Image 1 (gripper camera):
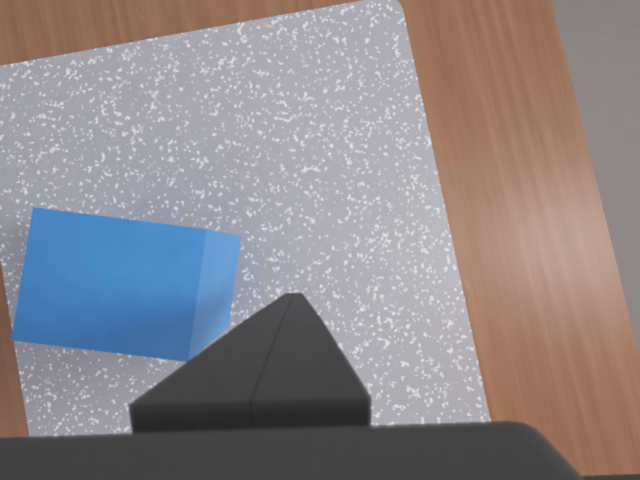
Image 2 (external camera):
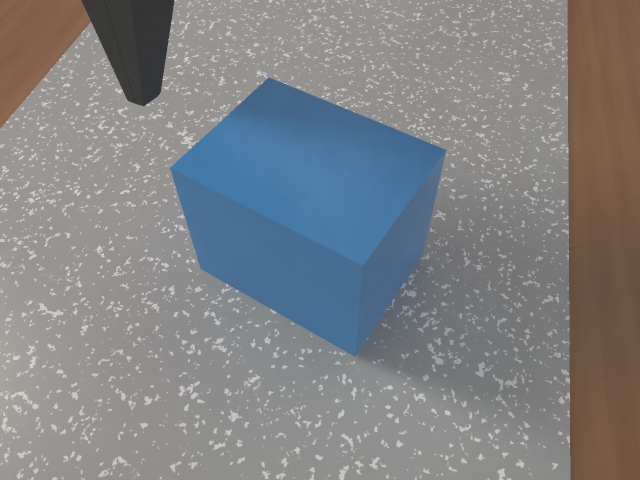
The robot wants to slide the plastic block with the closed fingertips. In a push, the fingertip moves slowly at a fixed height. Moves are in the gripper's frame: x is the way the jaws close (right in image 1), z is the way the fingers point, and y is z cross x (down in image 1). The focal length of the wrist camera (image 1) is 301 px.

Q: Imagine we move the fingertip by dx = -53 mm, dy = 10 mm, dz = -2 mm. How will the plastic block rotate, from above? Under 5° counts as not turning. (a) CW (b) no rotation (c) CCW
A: a
